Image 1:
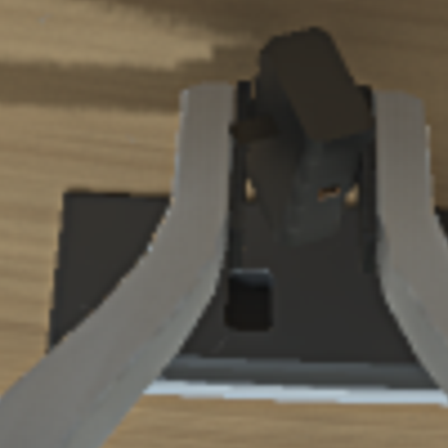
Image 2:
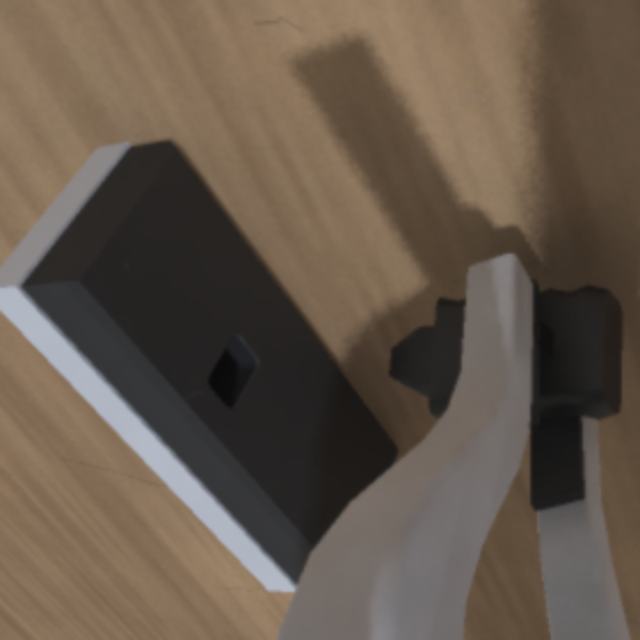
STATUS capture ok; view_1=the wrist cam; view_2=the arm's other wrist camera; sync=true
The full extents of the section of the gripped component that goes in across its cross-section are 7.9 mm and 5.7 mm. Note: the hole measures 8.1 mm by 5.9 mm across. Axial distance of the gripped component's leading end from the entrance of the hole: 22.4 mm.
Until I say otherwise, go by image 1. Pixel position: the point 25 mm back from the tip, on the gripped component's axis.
x=314, y=98

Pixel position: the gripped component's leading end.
x=279, y=217

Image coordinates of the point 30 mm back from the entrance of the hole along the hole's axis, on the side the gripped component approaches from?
x=255, y=209

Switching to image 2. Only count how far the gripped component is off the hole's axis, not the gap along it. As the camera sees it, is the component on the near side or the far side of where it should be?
the far side

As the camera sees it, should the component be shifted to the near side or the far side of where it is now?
the near side

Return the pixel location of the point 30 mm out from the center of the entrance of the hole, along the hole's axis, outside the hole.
x=428, y=362

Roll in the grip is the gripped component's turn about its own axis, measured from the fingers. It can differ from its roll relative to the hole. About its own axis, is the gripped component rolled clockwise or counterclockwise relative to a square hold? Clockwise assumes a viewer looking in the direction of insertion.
Counterclockwise

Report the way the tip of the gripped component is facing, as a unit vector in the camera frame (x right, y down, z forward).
[-0.93, 0.10, 0.36]

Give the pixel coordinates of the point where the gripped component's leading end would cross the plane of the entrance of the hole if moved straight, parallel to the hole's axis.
x=255, y=371

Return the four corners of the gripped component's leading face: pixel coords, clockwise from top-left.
x=391, y=346, x=401, y=353, x=398, y=382, x=388, y=376

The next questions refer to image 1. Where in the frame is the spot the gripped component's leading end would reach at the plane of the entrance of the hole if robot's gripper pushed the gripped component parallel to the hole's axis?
x=272, y=283

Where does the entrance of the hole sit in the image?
x=249, y=300

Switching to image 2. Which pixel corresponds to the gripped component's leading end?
x=394, y=364

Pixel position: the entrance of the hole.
x=234, y=371

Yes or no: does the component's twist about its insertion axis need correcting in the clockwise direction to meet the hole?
Yes

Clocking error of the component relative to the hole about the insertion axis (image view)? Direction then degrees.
CCW 24 deg

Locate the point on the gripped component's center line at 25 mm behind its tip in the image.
x=590, y=352

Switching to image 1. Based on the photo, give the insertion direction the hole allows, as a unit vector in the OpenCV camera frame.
[-0.03, 0.55, 0.83]

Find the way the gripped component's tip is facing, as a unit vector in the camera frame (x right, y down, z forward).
[-0.14, 0.63, 0.77]

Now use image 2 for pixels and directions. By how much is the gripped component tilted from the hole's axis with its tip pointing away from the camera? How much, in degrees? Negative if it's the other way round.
-8

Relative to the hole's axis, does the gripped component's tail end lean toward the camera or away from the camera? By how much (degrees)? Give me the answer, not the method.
Away, 8 degrees

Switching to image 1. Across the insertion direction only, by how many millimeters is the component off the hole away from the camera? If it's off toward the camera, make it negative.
+2.7 mm
